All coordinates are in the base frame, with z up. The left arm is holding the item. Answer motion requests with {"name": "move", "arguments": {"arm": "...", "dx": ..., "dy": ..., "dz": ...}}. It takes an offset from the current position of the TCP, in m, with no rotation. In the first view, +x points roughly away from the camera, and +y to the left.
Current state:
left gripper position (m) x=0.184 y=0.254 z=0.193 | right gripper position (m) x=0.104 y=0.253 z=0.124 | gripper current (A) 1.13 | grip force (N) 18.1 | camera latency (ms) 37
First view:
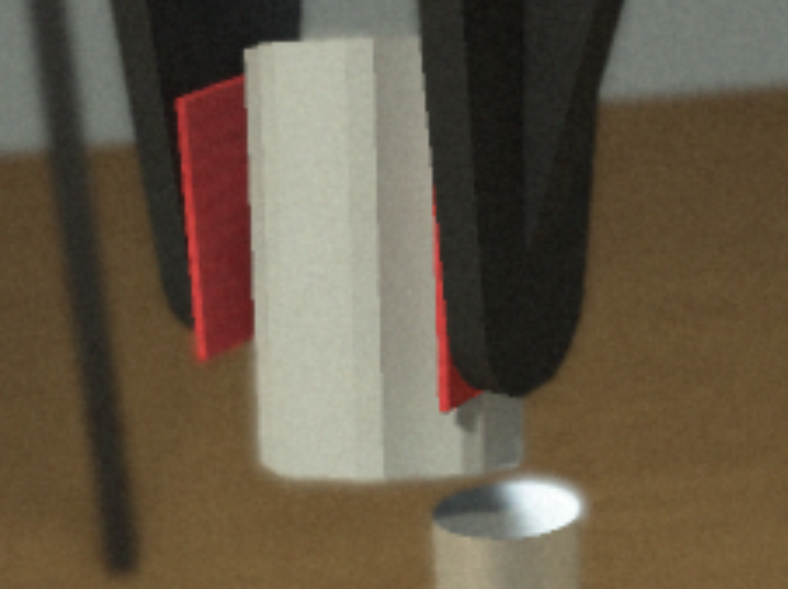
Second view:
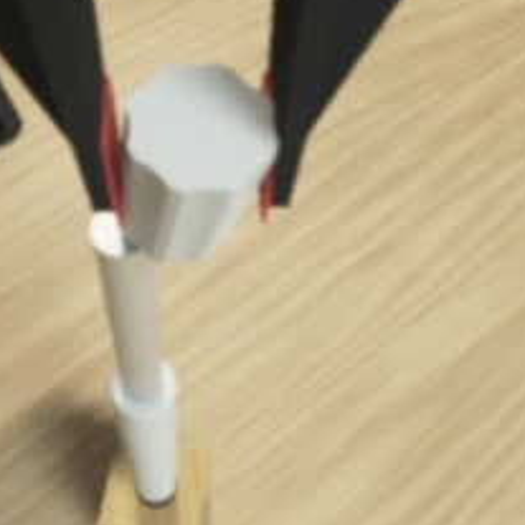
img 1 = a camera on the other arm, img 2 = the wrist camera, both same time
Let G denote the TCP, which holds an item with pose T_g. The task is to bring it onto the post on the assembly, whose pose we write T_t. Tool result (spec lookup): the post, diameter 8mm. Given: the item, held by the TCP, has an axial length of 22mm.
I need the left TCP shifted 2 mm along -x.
{"name": "move", "arguments": {"arm": "left", "dx": -0.002, "dy": 0.000, "dz": 0.000}}

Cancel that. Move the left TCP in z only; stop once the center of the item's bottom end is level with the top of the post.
{"name": "move", "arguments": {"arm": "left", "dx": 0.000, "dy": 0.000, "dz": -0.002}}
